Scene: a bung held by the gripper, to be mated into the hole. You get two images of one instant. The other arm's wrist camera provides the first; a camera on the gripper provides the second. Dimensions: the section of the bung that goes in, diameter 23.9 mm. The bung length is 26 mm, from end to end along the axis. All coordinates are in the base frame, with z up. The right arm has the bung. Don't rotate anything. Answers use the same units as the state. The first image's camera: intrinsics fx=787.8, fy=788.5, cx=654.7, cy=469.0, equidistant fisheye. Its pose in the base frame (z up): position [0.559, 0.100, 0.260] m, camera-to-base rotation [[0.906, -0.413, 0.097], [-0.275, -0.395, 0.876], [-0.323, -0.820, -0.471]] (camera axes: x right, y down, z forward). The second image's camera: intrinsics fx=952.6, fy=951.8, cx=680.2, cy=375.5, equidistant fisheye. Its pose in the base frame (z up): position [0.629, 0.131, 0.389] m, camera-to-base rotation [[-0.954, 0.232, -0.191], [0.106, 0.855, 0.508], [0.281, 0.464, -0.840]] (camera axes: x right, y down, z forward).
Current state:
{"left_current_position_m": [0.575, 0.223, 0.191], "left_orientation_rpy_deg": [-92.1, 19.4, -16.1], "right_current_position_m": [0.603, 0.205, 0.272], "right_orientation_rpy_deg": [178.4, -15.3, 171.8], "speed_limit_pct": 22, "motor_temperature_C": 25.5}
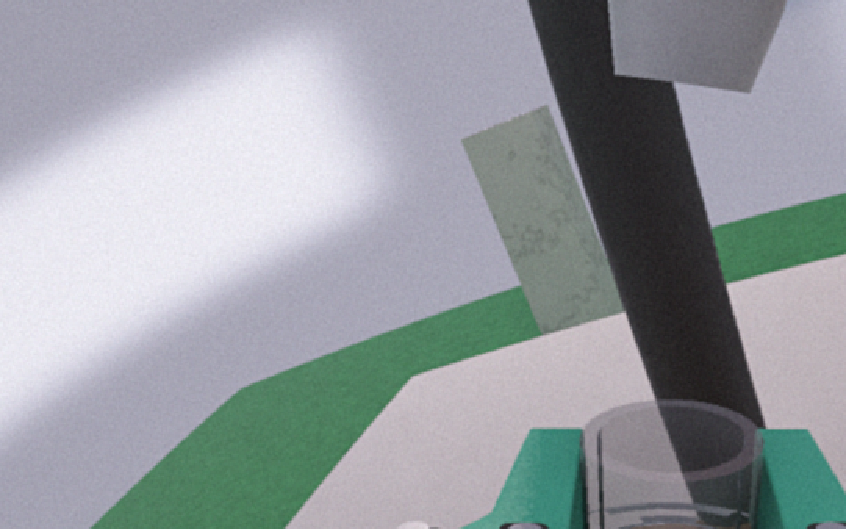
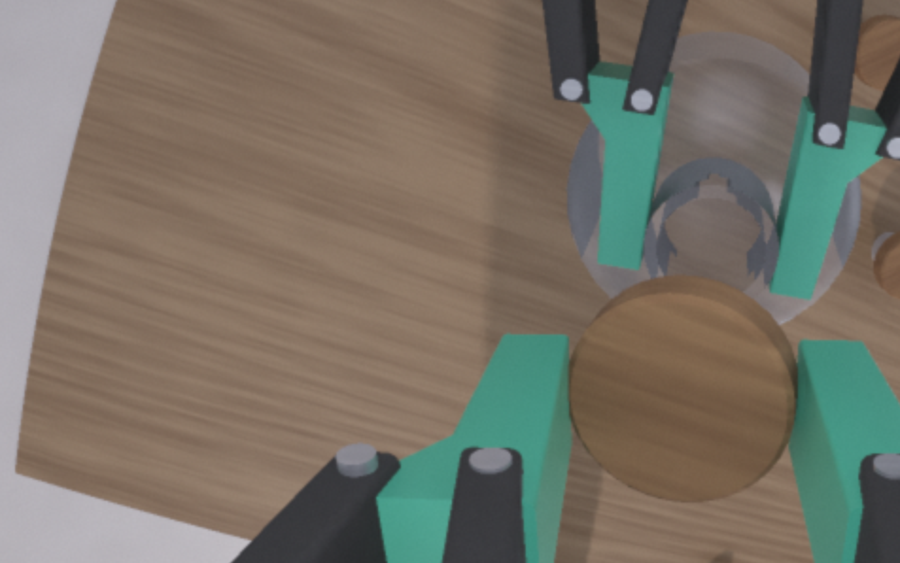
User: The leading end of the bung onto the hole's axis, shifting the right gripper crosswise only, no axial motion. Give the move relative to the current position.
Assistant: [0.001, 0.004, 0.000]
